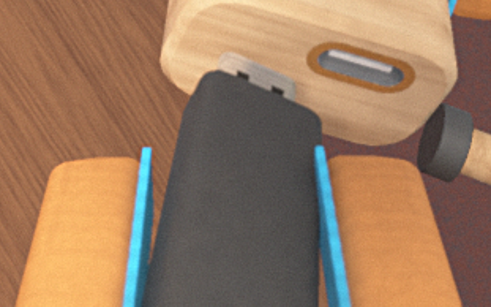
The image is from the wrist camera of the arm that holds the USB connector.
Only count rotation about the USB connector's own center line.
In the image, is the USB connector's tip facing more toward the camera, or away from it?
Away
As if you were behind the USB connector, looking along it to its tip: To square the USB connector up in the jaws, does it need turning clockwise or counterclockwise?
Counterclockwise
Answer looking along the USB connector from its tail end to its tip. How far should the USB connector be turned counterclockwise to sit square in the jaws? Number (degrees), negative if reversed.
25
